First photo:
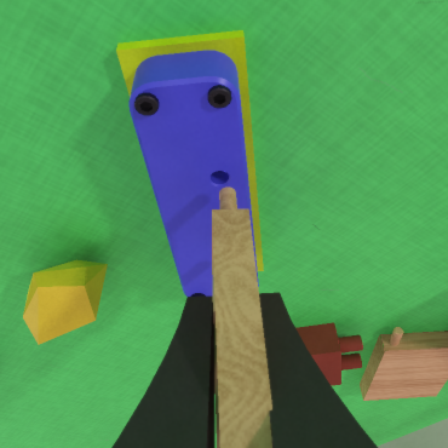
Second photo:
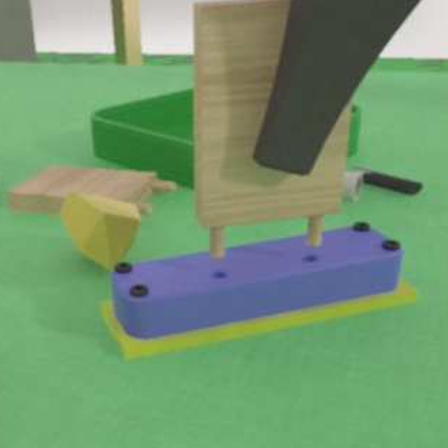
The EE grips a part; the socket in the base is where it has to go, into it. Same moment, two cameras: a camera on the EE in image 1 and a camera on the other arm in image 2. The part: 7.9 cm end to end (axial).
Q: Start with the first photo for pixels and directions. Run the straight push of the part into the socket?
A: Not yet. Turn the part 7° anticlockwise, as seen from its back end. Then slide it straight in.
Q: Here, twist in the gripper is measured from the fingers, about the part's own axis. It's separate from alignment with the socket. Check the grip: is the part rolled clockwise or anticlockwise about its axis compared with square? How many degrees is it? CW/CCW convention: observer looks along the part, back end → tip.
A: clockwise, 3°
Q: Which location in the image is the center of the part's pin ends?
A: (226, 229)
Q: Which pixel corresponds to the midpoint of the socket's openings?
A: (225, 216)
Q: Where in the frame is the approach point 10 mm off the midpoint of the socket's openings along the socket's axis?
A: (226, 239)
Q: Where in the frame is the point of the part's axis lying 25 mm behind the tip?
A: (230, 296)
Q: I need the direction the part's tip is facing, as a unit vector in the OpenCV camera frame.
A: [-0.07, -0.66, 0.75]
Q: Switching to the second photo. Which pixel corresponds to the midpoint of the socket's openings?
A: (264, 265)
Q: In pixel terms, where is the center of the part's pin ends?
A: (265, 250)
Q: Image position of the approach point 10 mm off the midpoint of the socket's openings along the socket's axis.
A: (265, 239)
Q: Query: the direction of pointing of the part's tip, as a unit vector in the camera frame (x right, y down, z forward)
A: [0.05, 0.85, 0.53]
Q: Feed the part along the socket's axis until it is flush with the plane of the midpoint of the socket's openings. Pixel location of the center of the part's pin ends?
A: (264, 265)
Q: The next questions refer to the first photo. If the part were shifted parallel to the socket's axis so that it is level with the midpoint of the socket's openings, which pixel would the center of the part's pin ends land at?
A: (225, 216)
